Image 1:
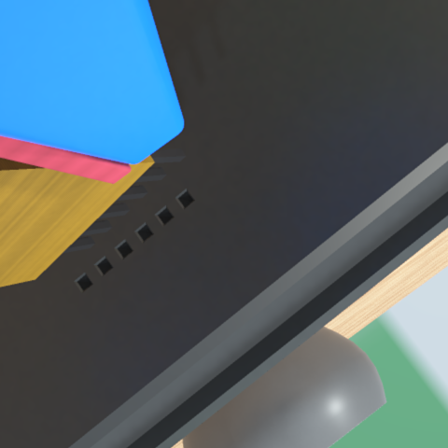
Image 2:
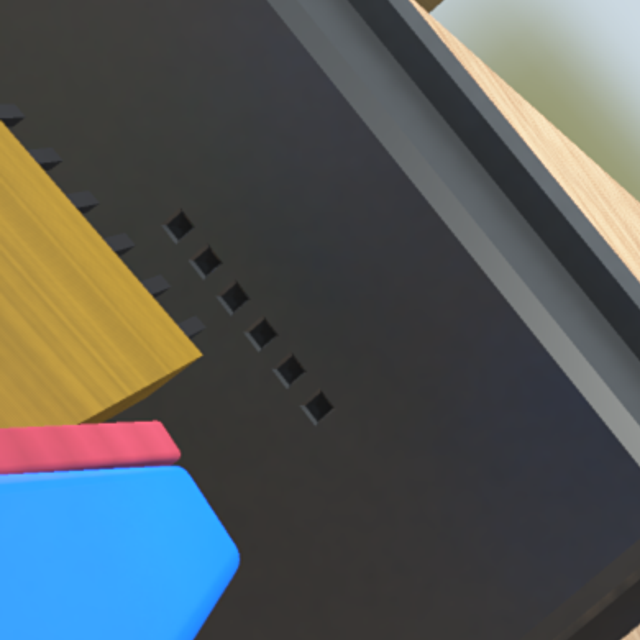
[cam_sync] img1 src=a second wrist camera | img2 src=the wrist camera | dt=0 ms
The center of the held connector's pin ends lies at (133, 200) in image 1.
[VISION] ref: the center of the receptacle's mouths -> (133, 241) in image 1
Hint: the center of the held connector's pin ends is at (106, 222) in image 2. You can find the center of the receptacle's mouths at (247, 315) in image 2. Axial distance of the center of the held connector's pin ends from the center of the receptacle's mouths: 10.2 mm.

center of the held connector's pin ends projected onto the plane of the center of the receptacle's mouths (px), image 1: (176, 209)
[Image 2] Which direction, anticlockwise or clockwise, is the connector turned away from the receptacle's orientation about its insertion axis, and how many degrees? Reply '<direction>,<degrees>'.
clockwise,4
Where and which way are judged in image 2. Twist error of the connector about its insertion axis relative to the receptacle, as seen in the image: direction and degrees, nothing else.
clockwise 4°
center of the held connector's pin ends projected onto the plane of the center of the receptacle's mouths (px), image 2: (194, 239)
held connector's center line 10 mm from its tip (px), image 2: (32, 240)
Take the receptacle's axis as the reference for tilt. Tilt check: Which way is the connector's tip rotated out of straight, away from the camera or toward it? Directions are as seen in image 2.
The tip is rotated 13° away from the camera.
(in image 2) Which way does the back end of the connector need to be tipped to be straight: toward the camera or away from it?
The back end needs to be tipped away from the camera.
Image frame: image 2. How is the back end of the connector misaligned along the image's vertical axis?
Tilted down
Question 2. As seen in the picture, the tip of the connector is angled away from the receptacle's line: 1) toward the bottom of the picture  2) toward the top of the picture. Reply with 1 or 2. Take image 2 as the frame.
2
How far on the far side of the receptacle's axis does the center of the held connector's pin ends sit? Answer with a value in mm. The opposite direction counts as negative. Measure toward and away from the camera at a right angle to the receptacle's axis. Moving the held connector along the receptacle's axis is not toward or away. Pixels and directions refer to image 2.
5.1
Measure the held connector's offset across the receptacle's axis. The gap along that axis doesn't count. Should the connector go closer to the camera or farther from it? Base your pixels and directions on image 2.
Closer
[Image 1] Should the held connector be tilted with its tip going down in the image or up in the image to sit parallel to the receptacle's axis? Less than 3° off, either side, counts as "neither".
down
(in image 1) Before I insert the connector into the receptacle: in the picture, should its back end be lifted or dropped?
Lifted
